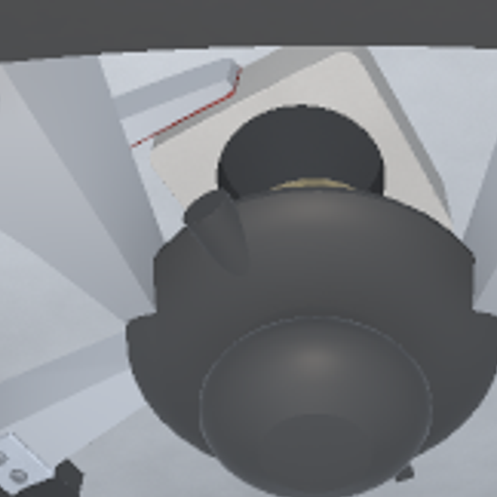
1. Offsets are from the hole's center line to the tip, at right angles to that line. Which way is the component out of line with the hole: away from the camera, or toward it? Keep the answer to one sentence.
It is out of line away from the camera.
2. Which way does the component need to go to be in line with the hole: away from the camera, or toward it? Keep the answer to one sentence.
It needs to go toward the camera.
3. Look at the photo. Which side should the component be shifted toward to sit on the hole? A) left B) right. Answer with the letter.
A
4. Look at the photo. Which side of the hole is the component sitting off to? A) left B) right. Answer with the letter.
B
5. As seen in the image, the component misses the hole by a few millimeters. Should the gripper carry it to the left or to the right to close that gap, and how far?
To the left, 2.3 mm
